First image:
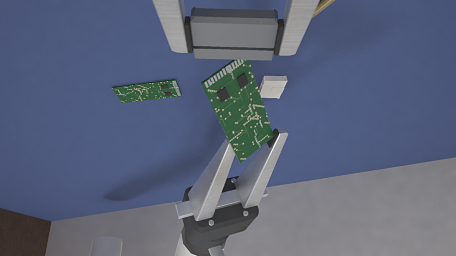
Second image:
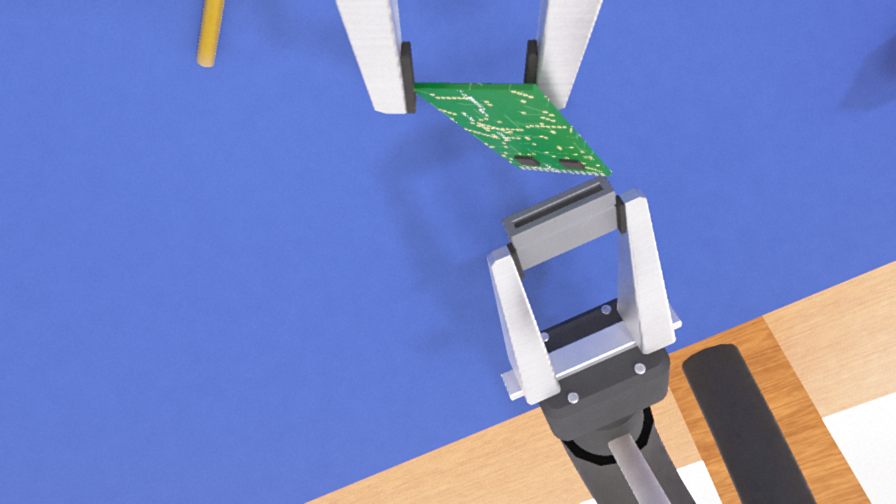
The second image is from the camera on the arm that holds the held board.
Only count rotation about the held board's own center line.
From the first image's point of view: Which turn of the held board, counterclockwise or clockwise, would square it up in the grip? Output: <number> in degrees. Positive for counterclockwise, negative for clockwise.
-12.5
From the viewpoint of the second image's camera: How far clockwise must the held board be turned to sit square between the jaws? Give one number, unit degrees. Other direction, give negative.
-12.5
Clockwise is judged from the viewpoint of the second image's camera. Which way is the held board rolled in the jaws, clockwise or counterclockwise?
Clockwise
